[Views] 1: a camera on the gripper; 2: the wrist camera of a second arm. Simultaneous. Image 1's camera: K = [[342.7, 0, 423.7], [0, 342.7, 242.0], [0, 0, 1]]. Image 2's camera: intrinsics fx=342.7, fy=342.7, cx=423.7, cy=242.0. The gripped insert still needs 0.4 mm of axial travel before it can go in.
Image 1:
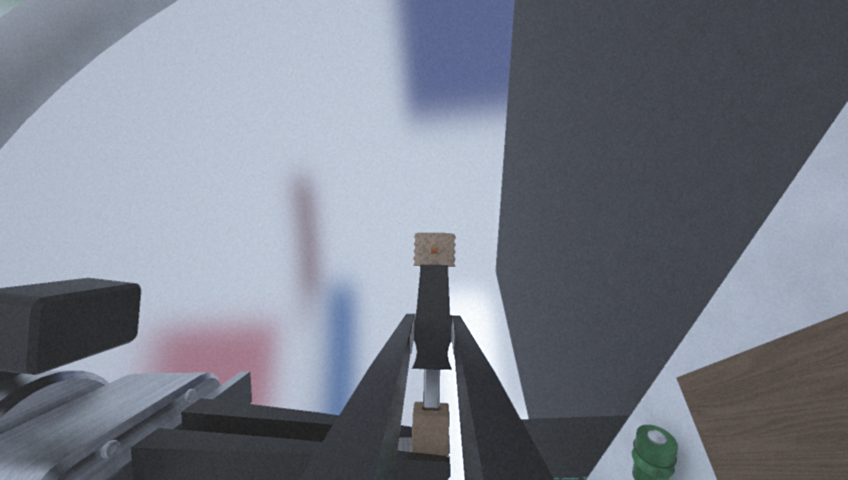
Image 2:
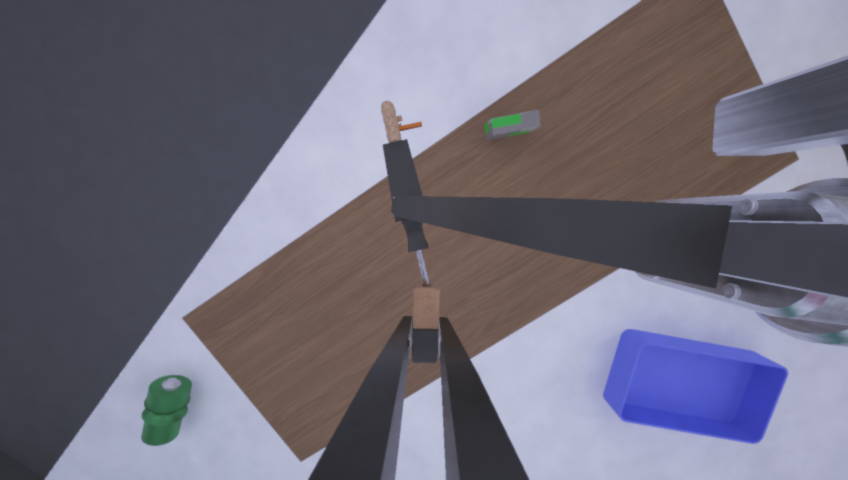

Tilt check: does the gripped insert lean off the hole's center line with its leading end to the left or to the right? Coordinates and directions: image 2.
right
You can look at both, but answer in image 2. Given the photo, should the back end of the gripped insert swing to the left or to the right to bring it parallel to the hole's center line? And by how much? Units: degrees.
right, 14°
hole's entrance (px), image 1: x=431, y=407
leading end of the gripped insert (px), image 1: x=431, y=406
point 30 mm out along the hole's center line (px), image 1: x=433, y=322
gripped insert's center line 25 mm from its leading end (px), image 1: x=432, y=332
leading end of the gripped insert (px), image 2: x=426, y=283
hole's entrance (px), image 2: x=426, y=284
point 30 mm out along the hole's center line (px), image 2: x=429, y=198
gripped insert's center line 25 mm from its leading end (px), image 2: x=411, y=213
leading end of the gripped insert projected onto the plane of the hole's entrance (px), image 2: x=426, y=284
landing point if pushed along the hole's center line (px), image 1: x=431, y=407
